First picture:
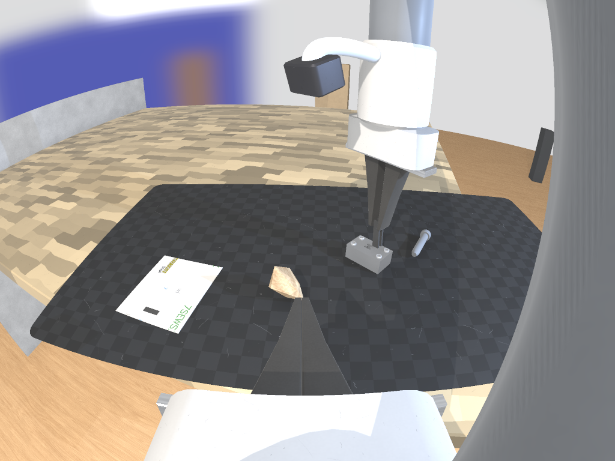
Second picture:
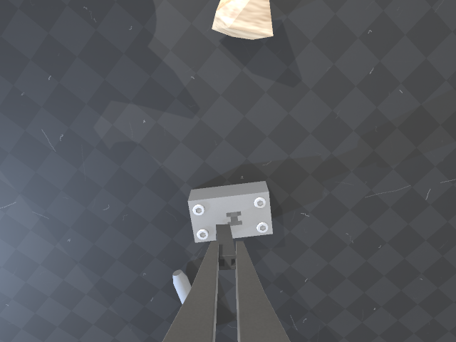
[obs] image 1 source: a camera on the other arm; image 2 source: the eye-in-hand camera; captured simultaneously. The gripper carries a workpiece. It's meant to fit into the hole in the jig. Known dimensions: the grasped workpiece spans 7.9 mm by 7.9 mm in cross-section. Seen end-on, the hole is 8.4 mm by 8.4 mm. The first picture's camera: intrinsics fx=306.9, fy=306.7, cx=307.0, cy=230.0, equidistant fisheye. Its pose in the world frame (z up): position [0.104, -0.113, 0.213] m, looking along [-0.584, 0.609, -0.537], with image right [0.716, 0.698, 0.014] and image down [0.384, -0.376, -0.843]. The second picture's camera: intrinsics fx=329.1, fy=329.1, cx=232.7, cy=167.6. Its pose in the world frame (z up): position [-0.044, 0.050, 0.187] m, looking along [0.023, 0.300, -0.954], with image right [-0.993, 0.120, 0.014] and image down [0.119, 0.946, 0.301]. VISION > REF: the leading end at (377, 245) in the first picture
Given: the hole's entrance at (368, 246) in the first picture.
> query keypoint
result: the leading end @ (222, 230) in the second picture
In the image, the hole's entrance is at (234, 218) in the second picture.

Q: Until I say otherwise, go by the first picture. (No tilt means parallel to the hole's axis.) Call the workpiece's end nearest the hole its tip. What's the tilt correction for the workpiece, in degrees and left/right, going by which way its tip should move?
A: 5° left

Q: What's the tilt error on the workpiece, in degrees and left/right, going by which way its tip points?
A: 5° right

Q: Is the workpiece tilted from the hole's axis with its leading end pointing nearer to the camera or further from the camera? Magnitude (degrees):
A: 2 deg nearer

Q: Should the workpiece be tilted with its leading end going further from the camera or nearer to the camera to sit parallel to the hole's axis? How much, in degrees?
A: 2 deg further

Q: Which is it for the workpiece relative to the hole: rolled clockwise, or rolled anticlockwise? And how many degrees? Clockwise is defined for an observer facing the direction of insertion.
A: 8 deg clockwise

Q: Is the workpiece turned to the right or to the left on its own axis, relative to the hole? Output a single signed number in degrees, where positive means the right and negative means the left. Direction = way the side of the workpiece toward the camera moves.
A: -8
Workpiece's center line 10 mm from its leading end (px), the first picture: (377, 238)
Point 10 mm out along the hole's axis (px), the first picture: (370, 239)
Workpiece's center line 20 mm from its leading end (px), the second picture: (225, 248)
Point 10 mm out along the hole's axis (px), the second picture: (234, 227)
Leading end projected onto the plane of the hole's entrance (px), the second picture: (222, 229)
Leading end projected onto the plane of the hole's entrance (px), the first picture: (377, 247)

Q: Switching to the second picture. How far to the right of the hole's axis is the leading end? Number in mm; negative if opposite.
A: -6.5

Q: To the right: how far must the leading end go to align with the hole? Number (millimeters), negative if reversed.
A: +6.5

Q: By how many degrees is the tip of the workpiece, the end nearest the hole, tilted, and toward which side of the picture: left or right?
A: 5° to the left

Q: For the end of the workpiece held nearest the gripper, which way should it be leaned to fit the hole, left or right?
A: left
